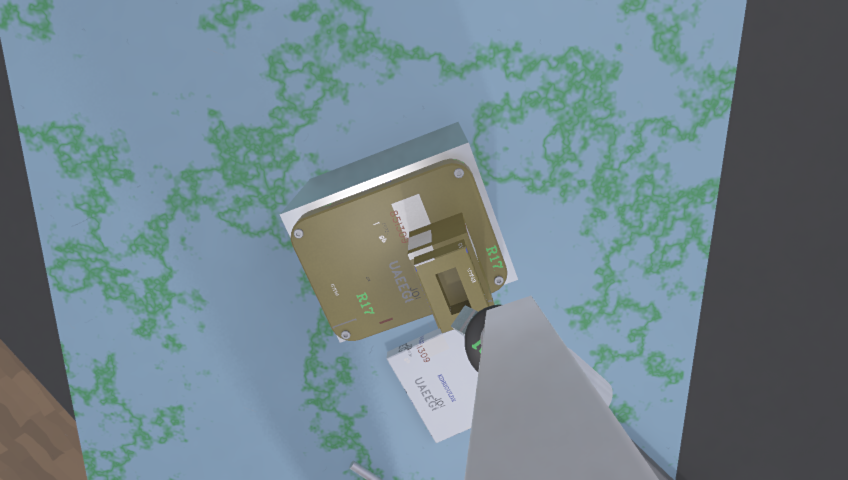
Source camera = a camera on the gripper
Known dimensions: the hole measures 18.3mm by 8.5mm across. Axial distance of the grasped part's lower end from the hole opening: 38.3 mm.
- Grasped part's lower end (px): (474,329)
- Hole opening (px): (453,291)
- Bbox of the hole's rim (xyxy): [435, 267, 471, 315]
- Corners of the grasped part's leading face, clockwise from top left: (464,306), (497,332), (484,352), (450,325)
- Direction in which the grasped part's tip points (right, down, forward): [-0.47, -0.16, 0.87]
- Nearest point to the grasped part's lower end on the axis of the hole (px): (459,336)
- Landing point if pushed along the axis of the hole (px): (466,285)
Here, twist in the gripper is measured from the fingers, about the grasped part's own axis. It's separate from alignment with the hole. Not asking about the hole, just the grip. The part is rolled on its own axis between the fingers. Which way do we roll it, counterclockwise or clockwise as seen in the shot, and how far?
Clockwise, 28°
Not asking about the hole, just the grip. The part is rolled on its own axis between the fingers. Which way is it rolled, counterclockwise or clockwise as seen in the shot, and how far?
Counterclockwise, 28°
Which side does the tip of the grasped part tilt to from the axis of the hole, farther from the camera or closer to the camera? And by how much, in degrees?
Farther, 2°
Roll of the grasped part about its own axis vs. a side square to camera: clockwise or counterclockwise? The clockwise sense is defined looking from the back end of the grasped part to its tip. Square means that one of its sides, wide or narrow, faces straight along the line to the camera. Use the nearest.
Clockwise
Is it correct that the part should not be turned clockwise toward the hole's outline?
No
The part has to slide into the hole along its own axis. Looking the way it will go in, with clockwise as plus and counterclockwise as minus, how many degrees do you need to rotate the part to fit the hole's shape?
+27°
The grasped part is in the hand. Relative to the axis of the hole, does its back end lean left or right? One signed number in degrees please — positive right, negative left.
28
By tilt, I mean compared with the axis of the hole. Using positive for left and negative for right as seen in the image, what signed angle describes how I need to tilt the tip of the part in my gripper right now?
-28°
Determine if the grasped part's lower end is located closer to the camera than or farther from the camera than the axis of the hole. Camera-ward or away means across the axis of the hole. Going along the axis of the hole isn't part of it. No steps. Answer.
Closer
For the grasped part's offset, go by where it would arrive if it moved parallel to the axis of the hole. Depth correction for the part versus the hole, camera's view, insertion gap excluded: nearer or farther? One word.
farther
